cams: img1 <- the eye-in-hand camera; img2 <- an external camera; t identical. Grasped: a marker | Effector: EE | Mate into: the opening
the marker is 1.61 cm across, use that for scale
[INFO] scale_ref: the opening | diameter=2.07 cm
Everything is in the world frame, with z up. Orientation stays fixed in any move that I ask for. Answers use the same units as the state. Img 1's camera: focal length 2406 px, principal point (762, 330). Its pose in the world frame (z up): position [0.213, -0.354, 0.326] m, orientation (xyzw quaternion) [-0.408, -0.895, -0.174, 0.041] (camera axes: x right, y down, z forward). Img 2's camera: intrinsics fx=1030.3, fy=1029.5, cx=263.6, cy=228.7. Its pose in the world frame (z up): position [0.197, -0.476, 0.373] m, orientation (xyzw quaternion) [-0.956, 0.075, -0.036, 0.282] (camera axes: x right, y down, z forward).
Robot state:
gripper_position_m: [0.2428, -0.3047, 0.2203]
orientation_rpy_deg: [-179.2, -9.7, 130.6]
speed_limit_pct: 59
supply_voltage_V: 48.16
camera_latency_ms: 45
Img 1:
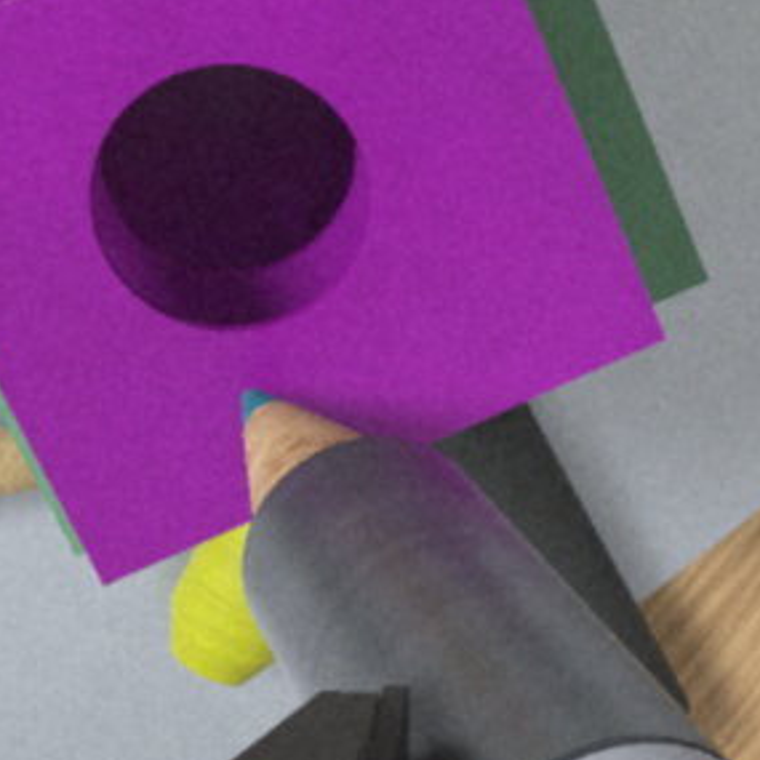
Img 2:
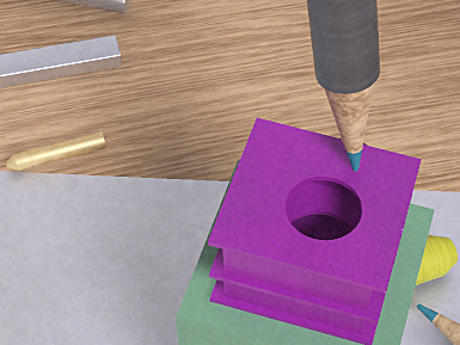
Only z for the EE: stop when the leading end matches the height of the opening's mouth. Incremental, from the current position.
[0.0000, 0.0000, -0.0003]

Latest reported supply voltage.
48.16 V
